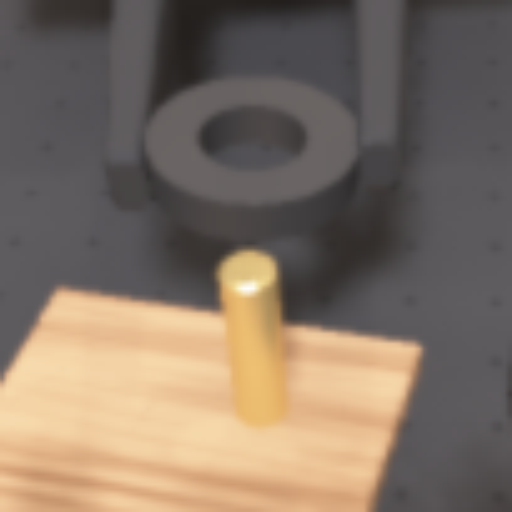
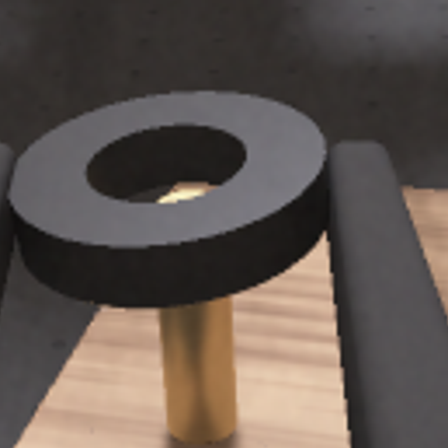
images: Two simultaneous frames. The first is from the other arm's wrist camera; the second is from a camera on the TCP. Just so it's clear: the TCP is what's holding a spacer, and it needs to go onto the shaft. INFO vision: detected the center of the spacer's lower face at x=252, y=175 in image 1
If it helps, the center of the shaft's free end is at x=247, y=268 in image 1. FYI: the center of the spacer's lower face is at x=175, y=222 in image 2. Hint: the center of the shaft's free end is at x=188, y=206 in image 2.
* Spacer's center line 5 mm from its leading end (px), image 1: x=252, y=150
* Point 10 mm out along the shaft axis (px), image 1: x=242, y=219
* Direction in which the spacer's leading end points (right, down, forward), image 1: [0.00, 0.70, 0.71]
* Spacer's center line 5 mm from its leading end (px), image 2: x=169, y=183
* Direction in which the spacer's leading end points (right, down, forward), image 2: [0.11, 0.87, 0.49]
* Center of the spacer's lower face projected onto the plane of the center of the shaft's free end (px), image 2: x=178, y=274
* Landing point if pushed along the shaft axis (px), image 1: x=255, y=207

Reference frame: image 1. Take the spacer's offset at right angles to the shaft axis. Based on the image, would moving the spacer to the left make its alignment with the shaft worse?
No

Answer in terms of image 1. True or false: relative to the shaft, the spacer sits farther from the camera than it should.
True

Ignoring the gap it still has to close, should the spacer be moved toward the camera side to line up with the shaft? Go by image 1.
Yes

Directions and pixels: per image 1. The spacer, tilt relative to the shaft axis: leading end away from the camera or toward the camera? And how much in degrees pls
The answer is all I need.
0°

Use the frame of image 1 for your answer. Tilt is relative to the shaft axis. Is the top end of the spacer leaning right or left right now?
Right
